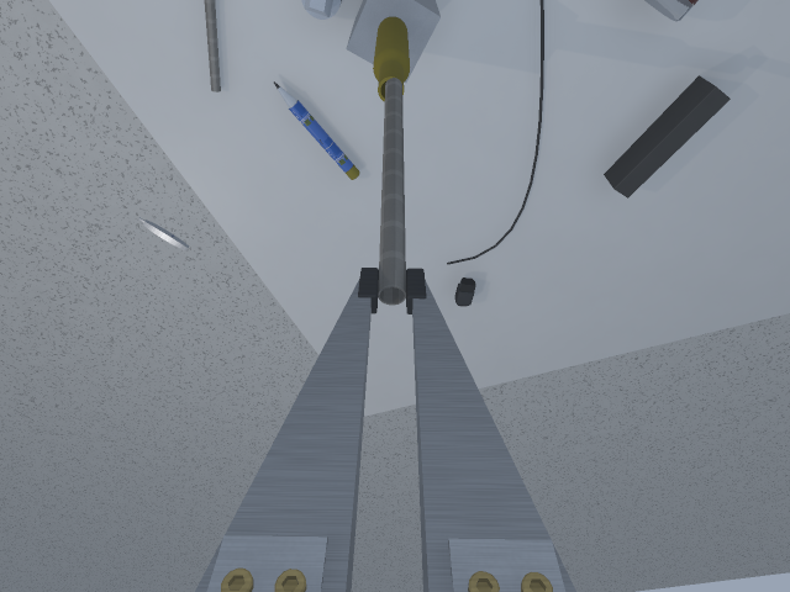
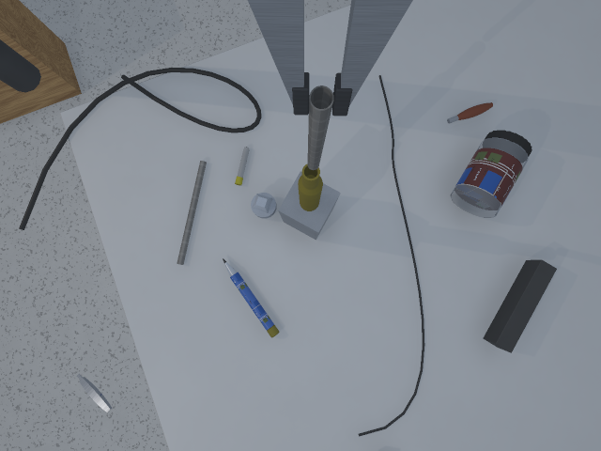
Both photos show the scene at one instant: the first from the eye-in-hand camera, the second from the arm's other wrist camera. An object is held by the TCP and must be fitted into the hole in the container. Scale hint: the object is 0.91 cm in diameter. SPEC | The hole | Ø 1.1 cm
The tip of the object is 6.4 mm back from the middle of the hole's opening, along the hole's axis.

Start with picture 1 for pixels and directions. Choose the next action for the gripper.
Tilt the object's rear end 7° toward the camera, pivoting on its tip. Move the object 0.2 cm left and 0.4 cm away from the camera. Then slide it straight in.
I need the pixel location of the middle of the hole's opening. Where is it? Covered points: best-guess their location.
(390, 90)
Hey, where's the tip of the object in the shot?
(393, 86)
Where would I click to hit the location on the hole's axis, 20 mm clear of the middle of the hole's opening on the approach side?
(390, 103)
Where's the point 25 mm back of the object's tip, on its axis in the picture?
(393, 109)
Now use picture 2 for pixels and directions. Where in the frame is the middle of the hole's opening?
(311, 171)
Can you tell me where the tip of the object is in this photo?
(313, 164)
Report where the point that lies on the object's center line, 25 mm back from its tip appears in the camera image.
(314, 158)
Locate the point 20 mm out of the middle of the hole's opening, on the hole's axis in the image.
(311, 164)
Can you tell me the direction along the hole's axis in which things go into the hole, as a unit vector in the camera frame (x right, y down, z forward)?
[0.01, 0.12, 0.99]
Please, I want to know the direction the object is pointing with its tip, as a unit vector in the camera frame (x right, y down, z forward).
[0.02, 0.00, 1.00]
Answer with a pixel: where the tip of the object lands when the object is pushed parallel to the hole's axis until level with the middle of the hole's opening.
(313, 166)
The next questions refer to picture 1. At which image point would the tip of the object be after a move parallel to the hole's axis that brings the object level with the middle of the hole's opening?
(393, 82)
